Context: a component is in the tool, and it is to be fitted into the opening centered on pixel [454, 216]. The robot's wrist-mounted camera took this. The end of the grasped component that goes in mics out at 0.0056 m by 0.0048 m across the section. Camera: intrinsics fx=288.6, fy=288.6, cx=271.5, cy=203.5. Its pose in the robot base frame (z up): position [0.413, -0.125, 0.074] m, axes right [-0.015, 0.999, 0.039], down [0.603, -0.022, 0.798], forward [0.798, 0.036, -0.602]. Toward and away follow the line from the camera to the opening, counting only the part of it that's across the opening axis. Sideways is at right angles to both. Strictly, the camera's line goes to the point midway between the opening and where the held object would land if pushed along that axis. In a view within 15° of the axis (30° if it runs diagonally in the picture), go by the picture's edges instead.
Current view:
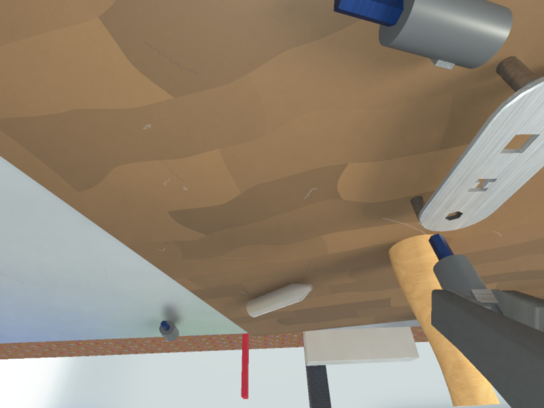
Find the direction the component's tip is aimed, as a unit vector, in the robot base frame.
[0.19, 0.05, -0.98]
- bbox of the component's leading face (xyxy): [428, 233, 442, 242]
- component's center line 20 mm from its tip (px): [459, 282]
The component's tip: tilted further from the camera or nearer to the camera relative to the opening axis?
further
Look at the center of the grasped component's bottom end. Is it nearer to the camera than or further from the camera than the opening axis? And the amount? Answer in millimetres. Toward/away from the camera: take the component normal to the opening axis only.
further, 2 mm
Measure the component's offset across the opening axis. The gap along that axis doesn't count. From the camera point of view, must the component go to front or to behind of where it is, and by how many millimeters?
To front, 2 mm
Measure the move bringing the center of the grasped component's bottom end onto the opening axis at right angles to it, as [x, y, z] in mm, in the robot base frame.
[-6.8, 6.2, 0.0]
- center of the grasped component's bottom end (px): [435, 238]
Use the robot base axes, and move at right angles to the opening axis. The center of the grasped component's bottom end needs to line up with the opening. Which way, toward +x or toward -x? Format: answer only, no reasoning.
-x
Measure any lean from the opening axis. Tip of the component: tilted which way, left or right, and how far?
5° to the left
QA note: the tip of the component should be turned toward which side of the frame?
Right
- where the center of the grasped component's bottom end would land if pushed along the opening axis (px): [430, 225]
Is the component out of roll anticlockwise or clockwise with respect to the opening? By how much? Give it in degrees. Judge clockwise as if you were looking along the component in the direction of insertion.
Hard to tell from this view: somewhere between 22° clockwise and 9° anticlockwise. A closer look or another angle would help.
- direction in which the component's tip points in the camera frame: [0.01, -0.67, 0.75]
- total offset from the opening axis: 9 mm
